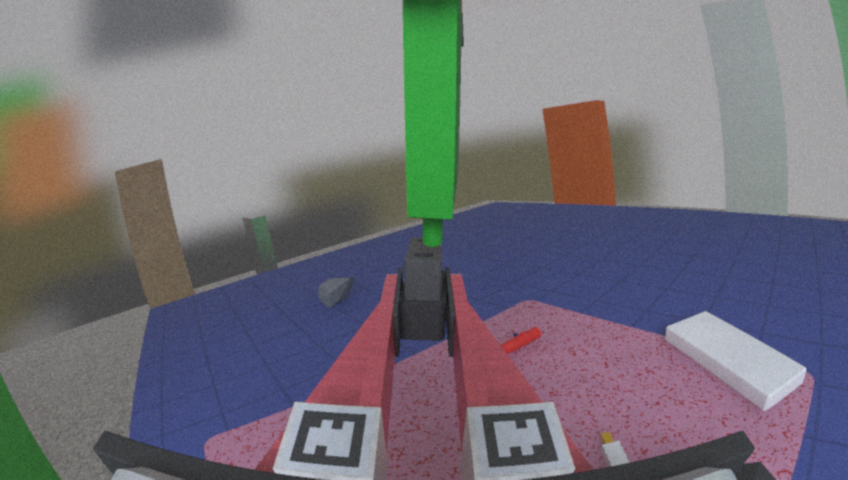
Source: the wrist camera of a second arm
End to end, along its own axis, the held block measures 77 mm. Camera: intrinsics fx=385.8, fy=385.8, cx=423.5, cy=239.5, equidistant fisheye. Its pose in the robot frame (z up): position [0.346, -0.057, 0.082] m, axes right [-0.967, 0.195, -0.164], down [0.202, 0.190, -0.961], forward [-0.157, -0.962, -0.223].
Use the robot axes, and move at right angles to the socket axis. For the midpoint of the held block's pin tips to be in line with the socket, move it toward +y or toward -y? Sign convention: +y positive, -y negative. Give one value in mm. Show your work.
Move to the right ≈ -3.2 mm, along [-0.96, 0.21, -0.17]
Move away from the viewer ≈ 5.9 mm, along [-0.22, -0.98, 0.00]
y: -3.2 × 0.21 + 5.9 × -0.98 = -6.5 mm
Answer: -6.5
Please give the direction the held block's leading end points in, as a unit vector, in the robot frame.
[0.08, -0.34, -0.94]
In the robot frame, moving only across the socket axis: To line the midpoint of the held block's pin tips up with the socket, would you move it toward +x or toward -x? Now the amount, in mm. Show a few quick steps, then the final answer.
Move to the right ≈ -3.2 mm, along [-0.96, 0.21, -0.17]
Move away from the viewer ≈ 5.9 mm, along [-0.22, -0.98, 0.00]
x: -3.2 × -0.96 + 5.9 × -0.22 = 1.8 mm
Answer: +x, 1.8 mm
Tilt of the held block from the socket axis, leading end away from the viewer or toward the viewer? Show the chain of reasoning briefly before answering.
If it were straight, the held block would be seen about 79° from end-on
It's seen about 60° from end-on
Its tail end leans 79 - 60 = 19° toward the viewer, so its leading end points away from the viewer
Answer: away
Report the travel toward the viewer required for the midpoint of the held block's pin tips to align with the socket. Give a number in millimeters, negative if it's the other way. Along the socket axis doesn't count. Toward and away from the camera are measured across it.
-5.9
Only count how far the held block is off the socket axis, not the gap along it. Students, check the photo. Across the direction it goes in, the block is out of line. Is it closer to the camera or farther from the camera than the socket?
Closer
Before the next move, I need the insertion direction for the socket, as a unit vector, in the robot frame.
[0.17, -0.04, -0.99]
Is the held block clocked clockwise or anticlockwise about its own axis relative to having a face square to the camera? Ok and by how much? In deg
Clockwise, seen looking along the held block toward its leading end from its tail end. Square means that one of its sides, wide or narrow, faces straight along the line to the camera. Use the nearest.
clockwise, 5°
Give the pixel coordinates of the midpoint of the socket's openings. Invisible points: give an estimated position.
(424, 247)
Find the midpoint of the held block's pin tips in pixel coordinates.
(435, 227)
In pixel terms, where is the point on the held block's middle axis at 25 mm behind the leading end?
(436, 143)
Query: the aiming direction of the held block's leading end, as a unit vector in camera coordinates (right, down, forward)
[0.01, 0.85, 0.52]
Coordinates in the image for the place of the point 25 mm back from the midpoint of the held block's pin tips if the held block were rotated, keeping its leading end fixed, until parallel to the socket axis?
(436, 139)
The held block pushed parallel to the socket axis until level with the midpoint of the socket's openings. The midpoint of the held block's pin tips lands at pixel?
(435, 252)
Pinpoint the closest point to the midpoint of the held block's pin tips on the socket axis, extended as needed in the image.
(425, 223)
